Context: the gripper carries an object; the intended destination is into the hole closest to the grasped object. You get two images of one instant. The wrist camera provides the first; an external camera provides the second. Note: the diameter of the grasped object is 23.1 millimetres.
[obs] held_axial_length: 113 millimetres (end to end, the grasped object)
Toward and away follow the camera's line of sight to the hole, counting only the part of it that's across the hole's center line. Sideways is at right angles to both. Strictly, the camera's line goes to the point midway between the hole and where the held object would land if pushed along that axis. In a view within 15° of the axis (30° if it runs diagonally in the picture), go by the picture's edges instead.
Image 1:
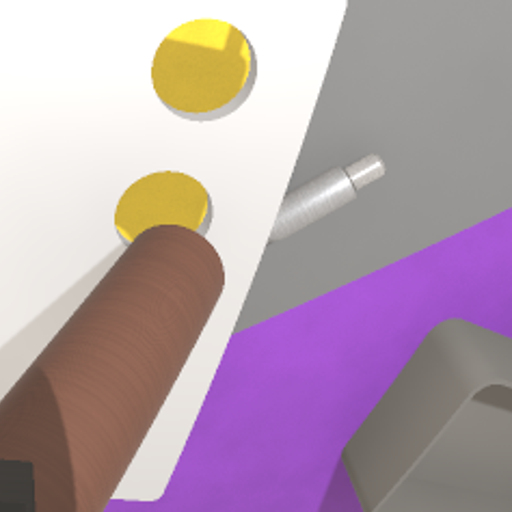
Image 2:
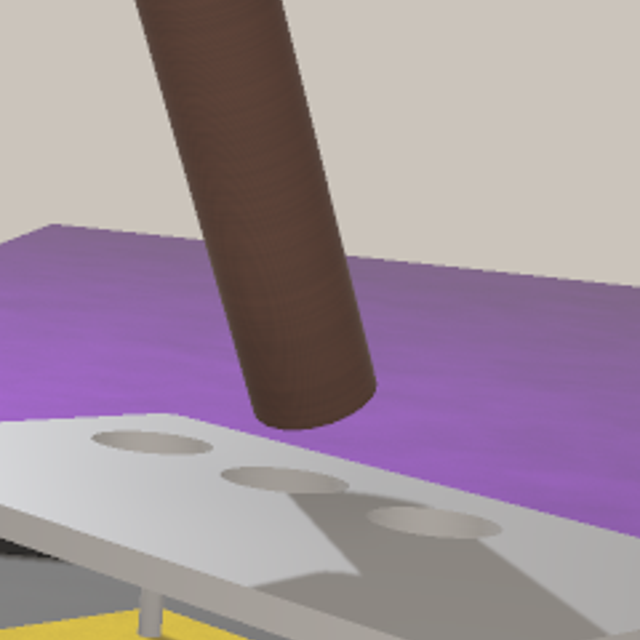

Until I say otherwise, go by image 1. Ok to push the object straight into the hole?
No. Tilt the object's rear end 24.6° right and 15.0° away from the camera, pivoting on its tip. Shift the object 2 mm right and 4 mm towards the camera. Then slide it straight in.
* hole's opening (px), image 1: (164, 216)
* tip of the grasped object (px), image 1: (174, 272)
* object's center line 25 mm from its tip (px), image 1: (137, 328)
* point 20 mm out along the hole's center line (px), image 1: (181, 261)
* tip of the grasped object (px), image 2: (314, 395)
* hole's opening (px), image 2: (285, 479)
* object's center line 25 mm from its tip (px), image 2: (282, 275)
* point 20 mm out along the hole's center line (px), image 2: (295, 372)
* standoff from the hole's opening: 17 mm
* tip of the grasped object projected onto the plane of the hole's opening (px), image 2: (305, 485)
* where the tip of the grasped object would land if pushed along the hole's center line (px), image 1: (161, 234)
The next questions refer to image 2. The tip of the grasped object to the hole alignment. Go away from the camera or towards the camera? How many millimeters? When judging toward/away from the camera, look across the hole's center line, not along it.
3 mm away
